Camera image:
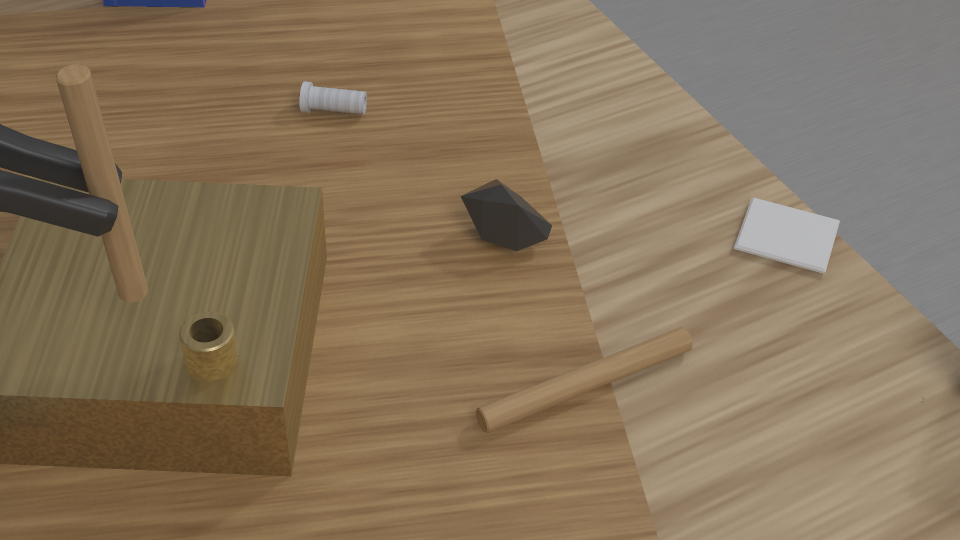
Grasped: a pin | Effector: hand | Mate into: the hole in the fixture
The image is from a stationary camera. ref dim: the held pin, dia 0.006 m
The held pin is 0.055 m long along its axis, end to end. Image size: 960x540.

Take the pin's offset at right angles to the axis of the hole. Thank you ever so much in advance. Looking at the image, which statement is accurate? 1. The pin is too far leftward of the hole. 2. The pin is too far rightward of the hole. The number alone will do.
1

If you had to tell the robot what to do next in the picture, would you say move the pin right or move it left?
I'd say move it right.

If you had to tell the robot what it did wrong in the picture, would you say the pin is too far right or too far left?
I'd say it's too far left.

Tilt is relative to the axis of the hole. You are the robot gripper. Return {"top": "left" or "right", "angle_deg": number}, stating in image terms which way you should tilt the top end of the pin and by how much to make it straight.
{"top": "right", "angle_deg": 2}

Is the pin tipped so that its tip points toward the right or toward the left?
Its tip points toward the right.

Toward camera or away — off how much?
9.4 mm away from the camera.
